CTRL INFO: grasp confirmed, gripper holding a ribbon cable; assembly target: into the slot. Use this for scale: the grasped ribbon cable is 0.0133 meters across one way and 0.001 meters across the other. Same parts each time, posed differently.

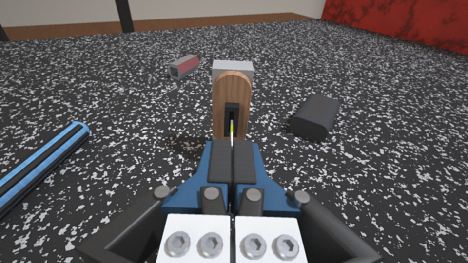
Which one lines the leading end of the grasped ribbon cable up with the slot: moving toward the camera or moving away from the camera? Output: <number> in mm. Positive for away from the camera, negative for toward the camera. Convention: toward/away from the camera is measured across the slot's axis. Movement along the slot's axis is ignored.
0.0
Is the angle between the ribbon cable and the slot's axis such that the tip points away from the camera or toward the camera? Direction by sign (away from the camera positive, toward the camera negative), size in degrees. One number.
0
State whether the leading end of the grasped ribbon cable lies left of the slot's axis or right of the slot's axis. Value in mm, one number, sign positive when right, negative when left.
0.0
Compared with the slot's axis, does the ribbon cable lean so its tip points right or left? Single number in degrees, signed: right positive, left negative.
0
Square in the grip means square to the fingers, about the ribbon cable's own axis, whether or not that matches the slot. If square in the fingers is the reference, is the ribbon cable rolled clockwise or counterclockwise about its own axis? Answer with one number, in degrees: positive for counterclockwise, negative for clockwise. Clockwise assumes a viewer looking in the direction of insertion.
0
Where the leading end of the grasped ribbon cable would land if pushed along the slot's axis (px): (231, 123)
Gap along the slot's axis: 6.6 mm

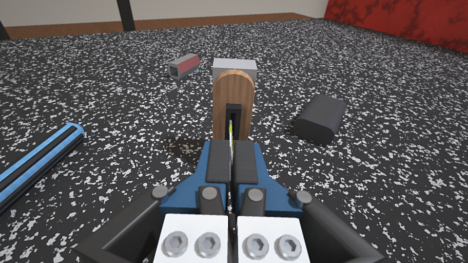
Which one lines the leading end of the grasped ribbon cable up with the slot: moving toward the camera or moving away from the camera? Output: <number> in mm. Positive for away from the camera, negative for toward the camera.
-3.1
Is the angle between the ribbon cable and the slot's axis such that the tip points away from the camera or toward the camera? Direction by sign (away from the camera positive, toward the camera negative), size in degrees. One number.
0
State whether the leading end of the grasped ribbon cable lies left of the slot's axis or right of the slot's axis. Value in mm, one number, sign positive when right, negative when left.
-0.7
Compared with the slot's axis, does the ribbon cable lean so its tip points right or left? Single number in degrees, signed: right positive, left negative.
0
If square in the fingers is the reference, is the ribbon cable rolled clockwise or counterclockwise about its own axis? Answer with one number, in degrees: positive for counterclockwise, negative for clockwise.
+5
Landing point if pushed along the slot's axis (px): (231, 130)
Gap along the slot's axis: 0.1 mm

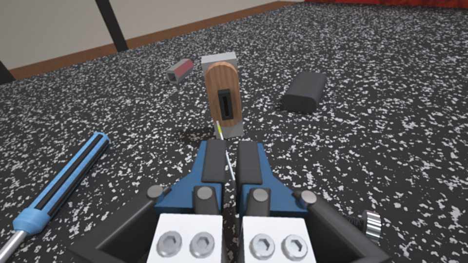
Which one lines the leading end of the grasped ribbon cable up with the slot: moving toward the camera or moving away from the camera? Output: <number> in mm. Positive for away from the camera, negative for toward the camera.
+2.8
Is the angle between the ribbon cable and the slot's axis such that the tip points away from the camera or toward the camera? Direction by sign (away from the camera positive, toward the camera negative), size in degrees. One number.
0
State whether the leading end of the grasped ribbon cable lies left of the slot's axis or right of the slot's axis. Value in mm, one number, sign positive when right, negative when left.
-5.0
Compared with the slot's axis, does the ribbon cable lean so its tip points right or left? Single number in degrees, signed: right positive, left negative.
-8
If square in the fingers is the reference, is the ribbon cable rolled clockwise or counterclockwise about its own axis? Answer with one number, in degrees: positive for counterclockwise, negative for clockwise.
+11
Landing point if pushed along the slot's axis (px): (217, 103)
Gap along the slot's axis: 27.7 mm

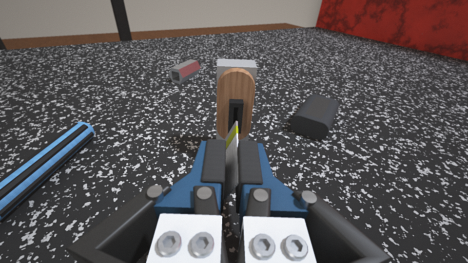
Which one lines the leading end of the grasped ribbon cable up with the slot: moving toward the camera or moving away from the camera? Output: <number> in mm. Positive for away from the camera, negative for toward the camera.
-0.3
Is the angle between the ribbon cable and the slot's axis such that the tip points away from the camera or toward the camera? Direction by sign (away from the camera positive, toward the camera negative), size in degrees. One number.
-2
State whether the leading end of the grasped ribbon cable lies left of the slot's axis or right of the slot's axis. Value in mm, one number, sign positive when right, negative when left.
-2.6
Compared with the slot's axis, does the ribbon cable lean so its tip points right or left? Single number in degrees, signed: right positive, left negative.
+1
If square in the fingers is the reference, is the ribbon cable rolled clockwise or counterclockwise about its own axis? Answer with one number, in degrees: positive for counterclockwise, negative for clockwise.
-23
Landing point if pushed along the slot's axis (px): (230, 119)
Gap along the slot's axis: 10.2 mm

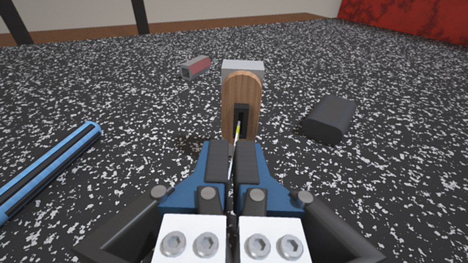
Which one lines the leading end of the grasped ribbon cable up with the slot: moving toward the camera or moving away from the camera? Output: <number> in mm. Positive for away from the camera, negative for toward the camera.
-2.1
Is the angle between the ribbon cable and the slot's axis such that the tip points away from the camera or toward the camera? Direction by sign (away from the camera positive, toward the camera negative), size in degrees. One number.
+2
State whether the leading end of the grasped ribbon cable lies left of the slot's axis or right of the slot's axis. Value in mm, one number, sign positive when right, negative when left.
-1.0
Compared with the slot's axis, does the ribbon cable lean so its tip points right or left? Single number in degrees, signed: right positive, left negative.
+5
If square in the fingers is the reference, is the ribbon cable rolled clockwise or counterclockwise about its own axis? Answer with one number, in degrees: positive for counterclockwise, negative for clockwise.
0
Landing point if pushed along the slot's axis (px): (238, 127)
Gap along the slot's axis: 3.7 mm

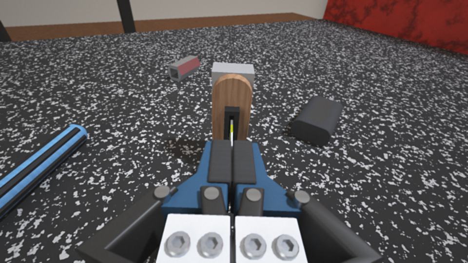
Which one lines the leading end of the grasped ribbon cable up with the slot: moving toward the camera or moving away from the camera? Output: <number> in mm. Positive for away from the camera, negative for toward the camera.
0.0
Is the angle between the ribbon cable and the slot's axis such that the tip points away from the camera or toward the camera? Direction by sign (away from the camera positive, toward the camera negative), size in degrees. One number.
0
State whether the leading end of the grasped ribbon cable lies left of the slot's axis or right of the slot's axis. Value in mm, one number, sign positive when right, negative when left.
0.0
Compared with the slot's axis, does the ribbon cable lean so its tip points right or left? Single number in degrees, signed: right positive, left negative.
0
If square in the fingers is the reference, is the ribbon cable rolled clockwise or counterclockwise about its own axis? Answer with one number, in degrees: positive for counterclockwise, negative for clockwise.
0
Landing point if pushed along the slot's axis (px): (231, 127)
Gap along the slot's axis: 2.6 mm

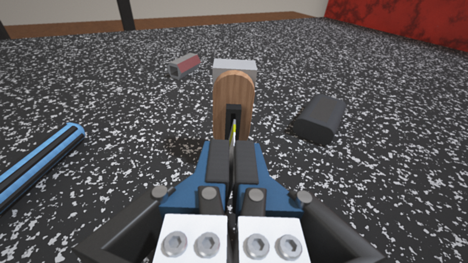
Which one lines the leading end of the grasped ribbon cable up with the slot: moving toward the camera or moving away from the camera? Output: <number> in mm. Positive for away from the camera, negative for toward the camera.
-2.1
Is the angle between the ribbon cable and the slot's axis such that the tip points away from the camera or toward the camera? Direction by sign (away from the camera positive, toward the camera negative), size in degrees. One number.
-2
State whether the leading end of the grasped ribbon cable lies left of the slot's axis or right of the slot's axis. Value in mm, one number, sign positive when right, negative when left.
-0.3
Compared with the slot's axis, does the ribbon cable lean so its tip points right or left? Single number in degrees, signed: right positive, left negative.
+1
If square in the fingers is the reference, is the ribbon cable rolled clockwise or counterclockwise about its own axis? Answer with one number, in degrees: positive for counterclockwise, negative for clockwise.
-8
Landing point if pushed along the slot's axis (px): (232, 128)
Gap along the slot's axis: 0.4 mm

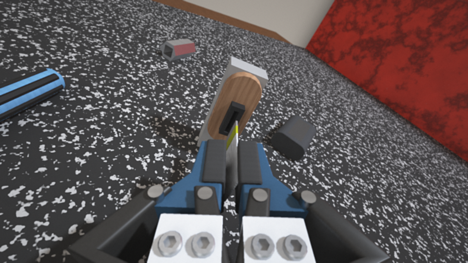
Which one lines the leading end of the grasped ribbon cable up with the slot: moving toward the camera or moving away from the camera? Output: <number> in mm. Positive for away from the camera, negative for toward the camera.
-0.1
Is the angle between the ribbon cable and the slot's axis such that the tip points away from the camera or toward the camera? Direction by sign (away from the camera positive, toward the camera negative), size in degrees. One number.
0
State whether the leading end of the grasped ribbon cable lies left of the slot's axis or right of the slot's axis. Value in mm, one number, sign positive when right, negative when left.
+0.2
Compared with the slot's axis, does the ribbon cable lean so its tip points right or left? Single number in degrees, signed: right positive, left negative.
0
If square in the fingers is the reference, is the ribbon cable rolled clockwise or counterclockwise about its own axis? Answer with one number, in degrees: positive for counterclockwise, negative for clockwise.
-19
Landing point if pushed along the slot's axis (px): (231, 122)
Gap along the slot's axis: 7.0 mm
